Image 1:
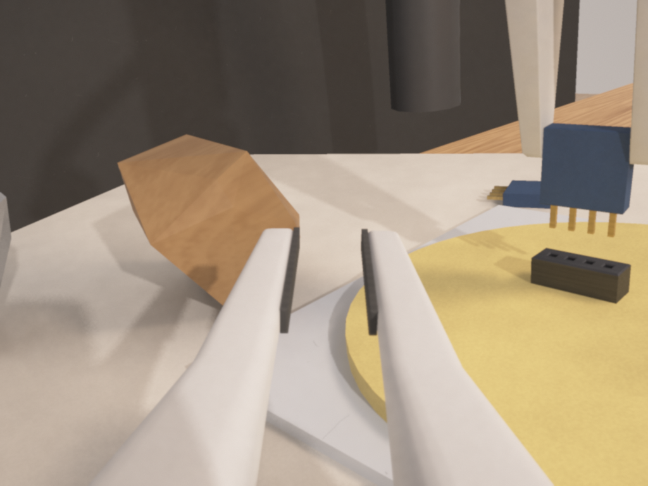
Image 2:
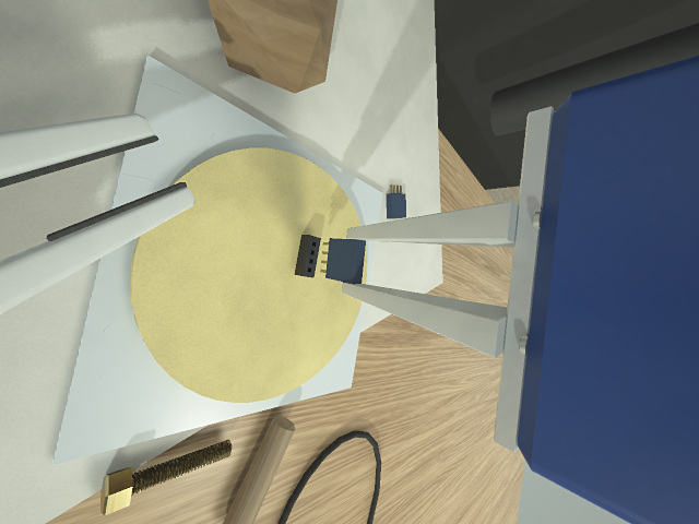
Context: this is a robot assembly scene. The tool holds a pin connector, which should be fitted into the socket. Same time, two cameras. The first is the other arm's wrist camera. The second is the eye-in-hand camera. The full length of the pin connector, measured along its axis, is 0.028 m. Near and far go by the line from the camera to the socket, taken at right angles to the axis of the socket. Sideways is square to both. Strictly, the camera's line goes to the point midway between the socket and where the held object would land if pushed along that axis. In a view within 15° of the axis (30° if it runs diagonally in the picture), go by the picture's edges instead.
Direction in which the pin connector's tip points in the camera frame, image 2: [-0.71, -0.10, 0.70]
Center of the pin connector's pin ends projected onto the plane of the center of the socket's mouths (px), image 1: [579, 258]
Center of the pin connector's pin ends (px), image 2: [322, 257]
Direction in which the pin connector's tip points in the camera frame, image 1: [0.07, 0.93, 0.37]
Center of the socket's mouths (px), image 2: [312, 256]

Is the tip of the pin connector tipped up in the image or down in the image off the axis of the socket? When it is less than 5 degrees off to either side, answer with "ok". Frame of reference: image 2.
ok

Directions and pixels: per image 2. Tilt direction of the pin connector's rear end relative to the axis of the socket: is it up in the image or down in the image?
Down
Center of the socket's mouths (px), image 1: [579, 260]

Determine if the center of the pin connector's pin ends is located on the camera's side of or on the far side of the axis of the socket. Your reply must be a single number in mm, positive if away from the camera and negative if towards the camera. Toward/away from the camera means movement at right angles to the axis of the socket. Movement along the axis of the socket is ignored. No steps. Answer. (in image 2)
1.3
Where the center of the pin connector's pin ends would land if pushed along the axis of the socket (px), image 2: [314, 256]
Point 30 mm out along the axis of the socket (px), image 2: [349, 260]
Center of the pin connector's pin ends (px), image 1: [581, 231]
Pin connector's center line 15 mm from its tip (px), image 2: [341, 259]

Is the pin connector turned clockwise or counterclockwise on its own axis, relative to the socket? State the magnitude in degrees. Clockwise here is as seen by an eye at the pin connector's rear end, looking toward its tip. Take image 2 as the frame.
7.0 degrees counterclockwise

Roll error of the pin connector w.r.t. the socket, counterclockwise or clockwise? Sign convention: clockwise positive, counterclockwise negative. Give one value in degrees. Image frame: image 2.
-7.0
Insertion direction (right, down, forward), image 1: [0.09, 0.93, 0.35]
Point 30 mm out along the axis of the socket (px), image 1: [585, 152]
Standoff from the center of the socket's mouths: 7.8 mm

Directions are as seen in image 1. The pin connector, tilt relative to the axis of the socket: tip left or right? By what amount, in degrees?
1.5 degrees left
